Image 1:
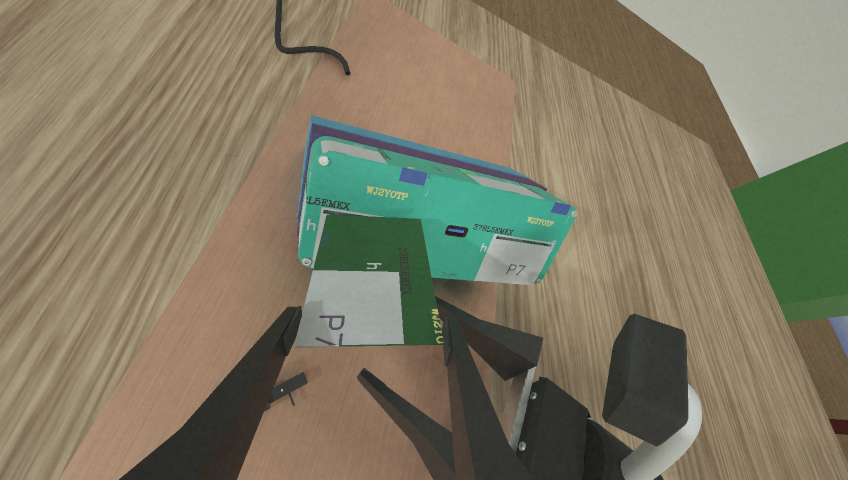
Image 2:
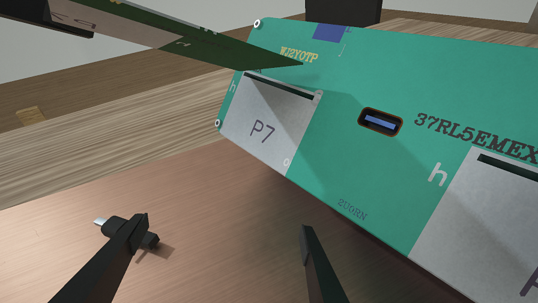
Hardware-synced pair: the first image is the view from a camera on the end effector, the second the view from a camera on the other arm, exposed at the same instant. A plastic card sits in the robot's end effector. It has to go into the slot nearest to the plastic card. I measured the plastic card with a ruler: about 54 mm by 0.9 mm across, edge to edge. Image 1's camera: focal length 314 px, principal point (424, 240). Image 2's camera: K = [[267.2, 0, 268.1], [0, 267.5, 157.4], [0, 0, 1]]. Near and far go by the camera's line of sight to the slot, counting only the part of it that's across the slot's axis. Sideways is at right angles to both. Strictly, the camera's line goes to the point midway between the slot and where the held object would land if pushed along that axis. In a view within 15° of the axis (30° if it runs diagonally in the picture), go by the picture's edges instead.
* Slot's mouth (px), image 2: (274, 84)
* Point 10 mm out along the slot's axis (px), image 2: (262, 77)
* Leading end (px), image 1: (374, 217)
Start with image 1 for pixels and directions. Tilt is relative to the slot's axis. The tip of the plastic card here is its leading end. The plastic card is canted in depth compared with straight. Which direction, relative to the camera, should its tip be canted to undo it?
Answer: Away from the camera
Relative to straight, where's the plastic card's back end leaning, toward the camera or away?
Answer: It's leaning away from the camera.
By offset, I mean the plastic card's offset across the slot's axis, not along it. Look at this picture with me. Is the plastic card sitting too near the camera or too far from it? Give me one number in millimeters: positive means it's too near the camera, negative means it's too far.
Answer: +4 mm
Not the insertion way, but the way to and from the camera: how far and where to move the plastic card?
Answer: 4 mm farther from the camera
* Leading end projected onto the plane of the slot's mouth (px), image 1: (372, 210)
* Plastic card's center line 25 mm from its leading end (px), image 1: (374, 243)
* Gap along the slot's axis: 10 mm
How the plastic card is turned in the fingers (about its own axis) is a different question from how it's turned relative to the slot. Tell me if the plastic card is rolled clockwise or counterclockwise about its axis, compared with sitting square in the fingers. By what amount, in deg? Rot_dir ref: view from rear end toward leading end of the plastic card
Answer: 1 degree clockwise
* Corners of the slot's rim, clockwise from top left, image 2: (244, 71), (314, 95), (312, 100), (243, 75)
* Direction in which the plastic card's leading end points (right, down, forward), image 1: [-0.11, -0.60, 0.79]
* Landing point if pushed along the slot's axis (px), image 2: (278, 74)
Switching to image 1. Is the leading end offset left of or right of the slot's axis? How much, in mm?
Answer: 3 mm right
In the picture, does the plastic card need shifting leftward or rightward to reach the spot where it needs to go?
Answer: It needs shifting leftward.
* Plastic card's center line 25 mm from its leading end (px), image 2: (222, 54)
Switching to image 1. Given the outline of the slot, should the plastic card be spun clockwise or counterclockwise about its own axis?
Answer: Clockwise
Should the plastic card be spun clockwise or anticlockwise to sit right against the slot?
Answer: clockwise
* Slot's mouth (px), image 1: (370, 218)
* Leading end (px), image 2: (266, 67)
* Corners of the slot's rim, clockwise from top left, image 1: (323, 209), (412, 223), (411, 226), (323, 213)
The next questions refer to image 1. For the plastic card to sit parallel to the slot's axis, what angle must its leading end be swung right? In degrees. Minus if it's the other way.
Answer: -13
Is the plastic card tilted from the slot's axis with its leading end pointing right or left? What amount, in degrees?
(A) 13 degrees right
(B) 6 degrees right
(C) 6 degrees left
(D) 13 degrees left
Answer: A
